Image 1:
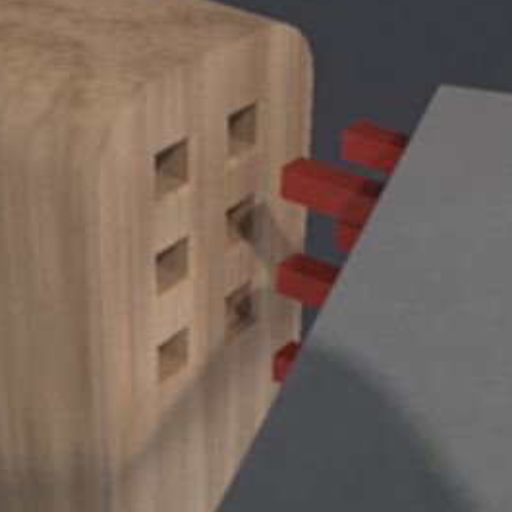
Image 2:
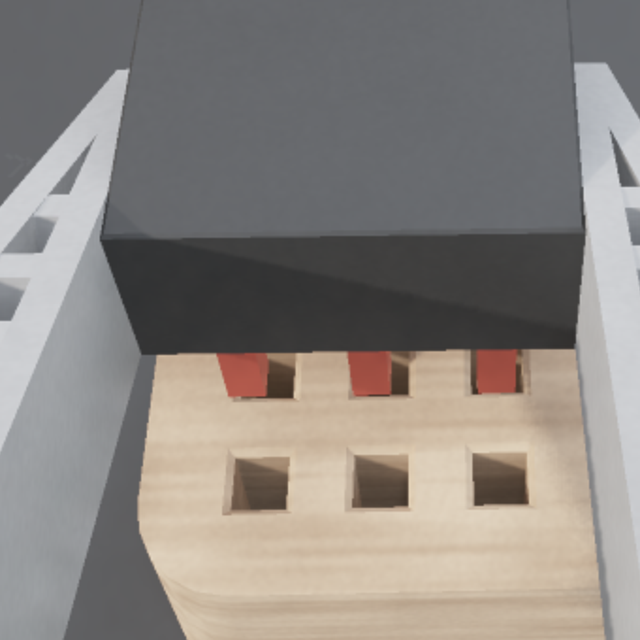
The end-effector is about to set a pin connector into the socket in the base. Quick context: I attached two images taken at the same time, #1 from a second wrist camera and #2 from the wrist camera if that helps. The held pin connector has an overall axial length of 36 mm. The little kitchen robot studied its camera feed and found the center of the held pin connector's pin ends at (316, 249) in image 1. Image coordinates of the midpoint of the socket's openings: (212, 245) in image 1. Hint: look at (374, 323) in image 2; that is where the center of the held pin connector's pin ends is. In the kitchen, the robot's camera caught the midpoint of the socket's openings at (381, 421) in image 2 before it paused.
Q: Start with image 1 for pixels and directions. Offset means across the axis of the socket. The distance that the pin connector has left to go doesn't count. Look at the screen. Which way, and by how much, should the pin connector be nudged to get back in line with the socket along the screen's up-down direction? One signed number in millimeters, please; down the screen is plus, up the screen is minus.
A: +3.7 mm

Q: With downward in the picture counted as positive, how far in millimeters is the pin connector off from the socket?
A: -3.7 mm

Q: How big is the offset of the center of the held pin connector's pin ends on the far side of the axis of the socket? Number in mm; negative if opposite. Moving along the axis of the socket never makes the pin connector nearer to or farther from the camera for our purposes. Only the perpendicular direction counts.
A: 4.4

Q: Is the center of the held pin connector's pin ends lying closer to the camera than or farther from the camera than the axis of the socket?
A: Farther

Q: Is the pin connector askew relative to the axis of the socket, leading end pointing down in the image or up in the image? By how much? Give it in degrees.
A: 0 deg

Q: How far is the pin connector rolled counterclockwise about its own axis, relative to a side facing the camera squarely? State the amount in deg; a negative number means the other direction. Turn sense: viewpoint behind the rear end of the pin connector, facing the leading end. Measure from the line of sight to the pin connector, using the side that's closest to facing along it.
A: 35

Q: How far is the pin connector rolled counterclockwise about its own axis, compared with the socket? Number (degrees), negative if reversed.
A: 0

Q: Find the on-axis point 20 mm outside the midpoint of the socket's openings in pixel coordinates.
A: (364, 302)

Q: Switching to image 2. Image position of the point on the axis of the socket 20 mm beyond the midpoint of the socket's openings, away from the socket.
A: (370, 324)

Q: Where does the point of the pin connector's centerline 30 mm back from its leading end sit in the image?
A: (354, 144)

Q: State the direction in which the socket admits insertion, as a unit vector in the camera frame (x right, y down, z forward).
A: [0.00, 0.64, 0.77]

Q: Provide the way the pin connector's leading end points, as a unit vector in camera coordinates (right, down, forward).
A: [0.00, 0.64, 0.77]

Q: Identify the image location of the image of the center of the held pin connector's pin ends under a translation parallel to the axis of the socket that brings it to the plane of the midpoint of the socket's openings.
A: (379, 370)

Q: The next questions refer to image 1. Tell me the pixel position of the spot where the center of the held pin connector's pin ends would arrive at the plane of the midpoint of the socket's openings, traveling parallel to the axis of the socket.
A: (243, 222)
